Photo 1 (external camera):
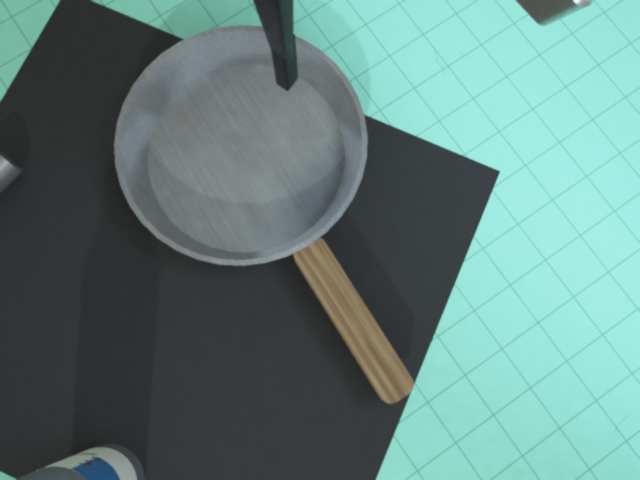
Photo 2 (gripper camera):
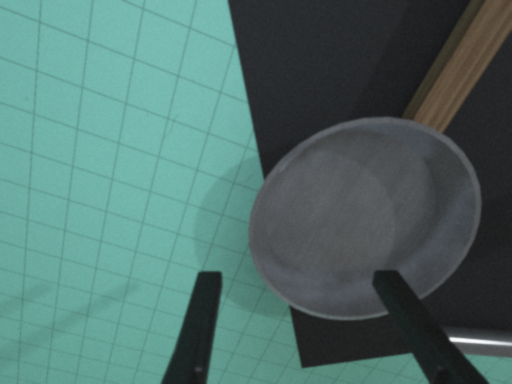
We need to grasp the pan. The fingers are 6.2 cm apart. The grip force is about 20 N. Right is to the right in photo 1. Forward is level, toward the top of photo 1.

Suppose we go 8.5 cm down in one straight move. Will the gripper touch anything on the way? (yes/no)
no
